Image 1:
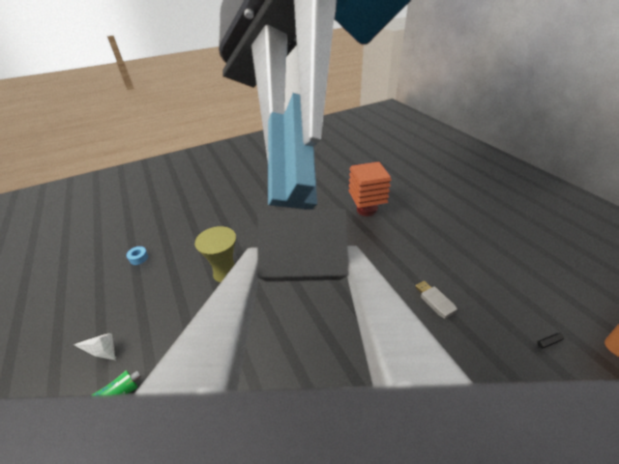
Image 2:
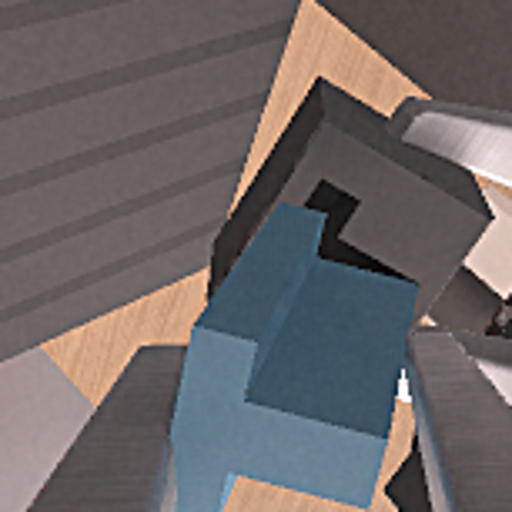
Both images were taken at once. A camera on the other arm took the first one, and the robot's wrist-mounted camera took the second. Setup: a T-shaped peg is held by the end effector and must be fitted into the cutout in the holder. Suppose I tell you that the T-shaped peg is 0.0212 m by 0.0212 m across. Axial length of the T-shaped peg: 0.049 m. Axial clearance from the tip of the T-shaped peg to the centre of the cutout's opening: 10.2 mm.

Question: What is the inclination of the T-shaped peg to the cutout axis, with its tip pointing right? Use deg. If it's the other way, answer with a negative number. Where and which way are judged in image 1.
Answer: 1

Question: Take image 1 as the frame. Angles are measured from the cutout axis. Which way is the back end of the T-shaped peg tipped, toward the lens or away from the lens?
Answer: Away from the lens

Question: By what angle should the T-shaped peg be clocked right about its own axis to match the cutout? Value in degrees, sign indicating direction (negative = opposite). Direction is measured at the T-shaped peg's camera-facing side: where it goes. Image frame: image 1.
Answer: -19

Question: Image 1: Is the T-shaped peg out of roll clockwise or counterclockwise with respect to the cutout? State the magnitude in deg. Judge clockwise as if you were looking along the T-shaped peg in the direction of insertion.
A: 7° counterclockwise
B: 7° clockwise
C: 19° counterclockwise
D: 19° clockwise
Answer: C

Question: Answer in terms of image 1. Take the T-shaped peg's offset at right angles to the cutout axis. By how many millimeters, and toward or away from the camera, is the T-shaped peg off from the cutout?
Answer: 2.1 mm away from the camera.
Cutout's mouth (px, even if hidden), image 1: (297, 218)
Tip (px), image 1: (297, 197)
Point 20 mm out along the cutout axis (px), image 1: (296, 174)
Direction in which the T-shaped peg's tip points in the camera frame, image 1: [0.05, 0.92, -0.39]
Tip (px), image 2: (337, 291)
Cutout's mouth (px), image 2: (344, 273)
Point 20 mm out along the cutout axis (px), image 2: (353, 331)
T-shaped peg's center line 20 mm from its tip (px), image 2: (317, 344)
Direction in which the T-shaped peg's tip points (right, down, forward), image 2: [0.11, -0.32, 0.94]
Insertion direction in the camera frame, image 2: [-0.07, -0.40, 0.91]
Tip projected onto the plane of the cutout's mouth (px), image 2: (334, 263)
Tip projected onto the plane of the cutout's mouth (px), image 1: (298, 220)
